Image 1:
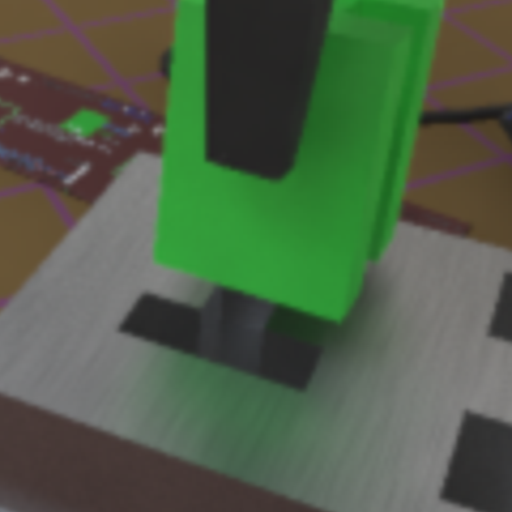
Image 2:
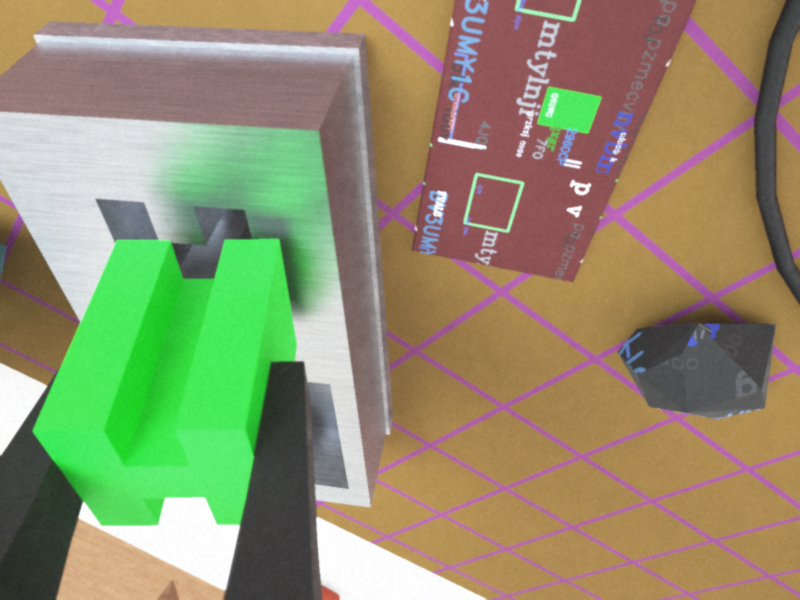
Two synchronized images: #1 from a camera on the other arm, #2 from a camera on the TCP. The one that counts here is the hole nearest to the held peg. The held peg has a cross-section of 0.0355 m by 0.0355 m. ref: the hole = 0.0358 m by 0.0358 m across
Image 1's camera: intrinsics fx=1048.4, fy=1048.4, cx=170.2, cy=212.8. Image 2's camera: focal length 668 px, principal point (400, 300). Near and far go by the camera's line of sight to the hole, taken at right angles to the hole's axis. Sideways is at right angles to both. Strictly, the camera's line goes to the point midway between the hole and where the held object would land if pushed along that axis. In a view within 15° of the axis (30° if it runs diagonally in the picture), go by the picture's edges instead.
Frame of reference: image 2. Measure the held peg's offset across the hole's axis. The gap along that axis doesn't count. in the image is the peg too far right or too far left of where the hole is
too far right
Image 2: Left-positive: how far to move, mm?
8.8 mm
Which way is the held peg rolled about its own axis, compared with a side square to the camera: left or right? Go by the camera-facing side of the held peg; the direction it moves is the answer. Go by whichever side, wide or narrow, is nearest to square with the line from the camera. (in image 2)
left
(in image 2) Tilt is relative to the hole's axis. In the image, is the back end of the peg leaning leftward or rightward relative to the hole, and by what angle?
Rightward, 8°
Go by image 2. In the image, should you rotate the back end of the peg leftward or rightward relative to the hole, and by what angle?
Leftward, 8°
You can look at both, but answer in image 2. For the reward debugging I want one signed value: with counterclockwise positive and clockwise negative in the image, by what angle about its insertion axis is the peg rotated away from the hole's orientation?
-2°
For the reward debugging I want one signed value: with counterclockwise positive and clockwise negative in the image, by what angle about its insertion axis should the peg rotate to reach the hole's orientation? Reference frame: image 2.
2°
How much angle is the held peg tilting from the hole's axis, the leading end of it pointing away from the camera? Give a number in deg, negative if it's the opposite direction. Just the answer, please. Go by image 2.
5
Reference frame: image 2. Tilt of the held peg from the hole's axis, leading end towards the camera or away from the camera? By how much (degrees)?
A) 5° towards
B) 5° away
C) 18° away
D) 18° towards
B
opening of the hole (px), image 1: (243, 299)
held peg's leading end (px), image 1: (278, 249)
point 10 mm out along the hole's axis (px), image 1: (246, 258)
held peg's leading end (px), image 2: (214, 296)
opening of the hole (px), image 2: (189, 262)
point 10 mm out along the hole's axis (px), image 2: (173, 291)
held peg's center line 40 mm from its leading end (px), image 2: (176, 442)
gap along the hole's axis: 7.3 mm
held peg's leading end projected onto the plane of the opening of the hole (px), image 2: (224, 275)
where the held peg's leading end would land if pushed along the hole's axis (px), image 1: (274, 279)
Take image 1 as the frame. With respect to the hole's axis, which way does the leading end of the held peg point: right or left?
left
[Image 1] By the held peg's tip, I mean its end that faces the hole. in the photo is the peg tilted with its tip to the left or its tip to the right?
left
